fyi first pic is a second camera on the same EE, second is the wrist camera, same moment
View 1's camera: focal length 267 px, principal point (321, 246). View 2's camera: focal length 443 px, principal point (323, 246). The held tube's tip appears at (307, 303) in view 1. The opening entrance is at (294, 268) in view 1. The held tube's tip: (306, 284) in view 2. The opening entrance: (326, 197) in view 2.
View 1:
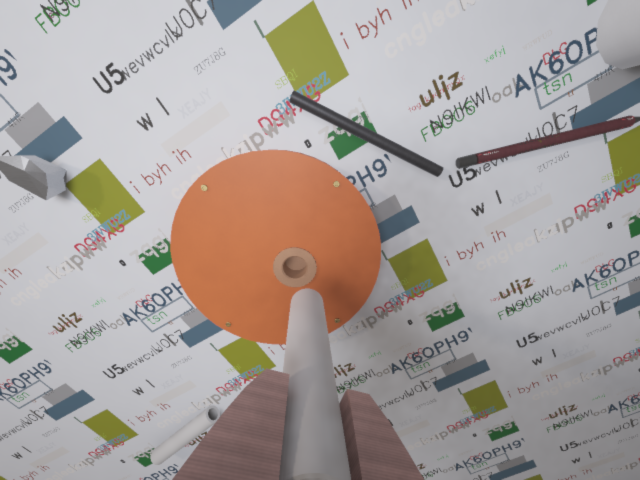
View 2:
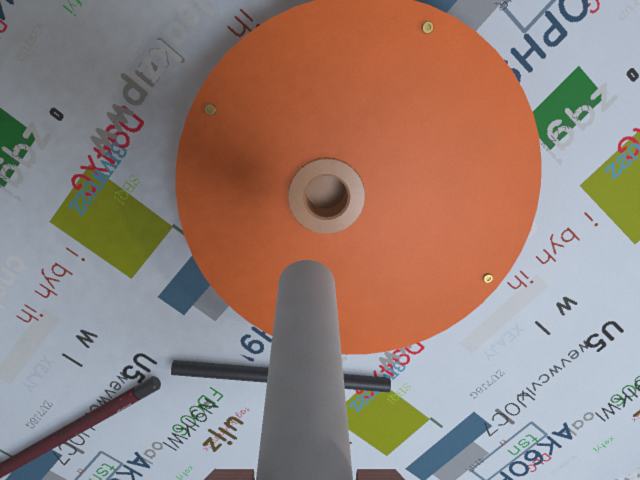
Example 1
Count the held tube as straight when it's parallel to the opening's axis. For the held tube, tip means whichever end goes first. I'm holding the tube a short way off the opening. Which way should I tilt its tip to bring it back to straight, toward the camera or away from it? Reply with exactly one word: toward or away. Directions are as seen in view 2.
away
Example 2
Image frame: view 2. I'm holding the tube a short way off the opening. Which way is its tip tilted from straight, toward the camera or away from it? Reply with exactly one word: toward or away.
toward
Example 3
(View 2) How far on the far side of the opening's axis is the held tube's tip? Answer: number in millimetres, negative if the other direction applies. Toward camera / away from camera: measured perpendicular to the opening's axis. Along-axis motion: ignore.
11.7
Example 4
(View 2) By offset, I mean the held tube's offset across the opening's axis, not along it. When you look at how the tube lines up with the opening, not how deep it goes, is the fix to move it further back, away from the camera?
No
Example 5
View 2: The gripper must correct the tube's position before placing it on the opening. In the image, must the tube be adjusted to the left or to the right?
To the right
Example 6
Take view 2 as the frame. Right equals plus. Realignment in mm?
8.7 mm
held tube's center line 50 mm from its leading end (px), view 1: (308, 361)
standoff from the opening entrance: 65.8 mm
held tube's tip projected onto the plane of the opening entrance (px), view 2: (308, 223)
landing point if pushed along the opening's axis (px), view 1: (309, 257)
